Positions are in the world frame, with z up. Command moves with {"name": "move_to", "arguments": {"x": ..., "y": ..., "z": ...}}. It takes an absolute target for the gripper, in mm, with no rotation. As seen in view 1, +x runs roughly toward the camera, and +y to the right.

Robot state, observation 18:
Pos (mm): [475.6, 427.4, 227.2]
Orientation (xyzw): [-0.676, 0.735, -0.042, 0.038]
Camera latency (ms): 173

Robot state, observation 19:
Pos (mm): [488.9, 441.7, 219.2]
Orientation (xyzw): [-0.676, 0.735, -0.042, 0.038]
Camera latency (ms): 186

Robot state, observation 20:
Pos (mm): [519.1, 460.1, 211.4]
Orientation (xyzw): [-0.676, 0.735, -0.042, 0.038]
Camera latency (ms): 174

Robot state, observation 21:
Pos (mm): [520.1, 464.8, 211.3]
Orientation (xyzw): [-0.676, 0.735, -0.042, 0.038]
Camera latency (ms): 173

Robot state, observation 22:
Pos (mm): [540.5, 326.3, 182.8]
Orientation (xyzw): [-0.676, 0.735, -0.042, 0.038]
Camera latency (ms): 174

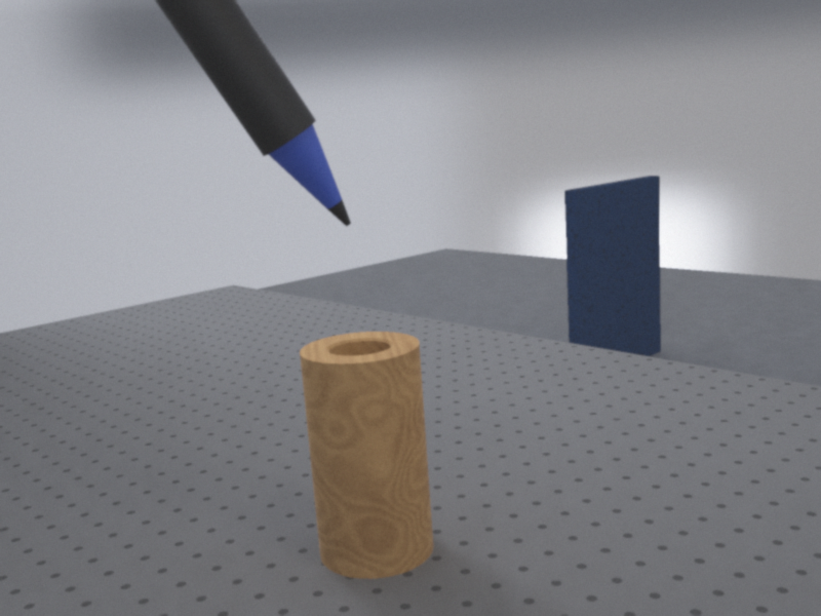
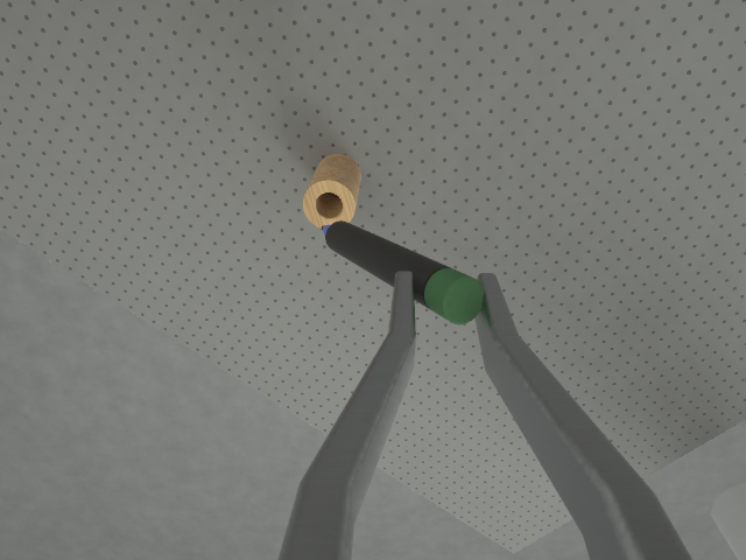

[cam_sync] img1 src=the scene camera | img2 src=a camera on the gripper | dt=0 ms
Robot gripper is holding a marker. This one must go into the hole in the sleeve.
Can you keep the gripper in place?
{"name": "move_to", "arguments": {"x": 540.5, "y": 326.3, "z": 182.8}}
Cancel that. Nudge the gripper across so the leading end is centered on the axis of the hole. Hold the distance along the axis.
{"name": "move_to", "arguments": {"x": 540.6, "y": 326.5, "z": 182.8}}
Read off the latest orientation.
[-0.676, 0.735, -0.042, 0.038]
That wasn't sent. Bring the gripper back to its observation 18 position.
{"name": "move_to", "arguments": {"x": 475.6, "y": 427.4, "z": 227.2}}
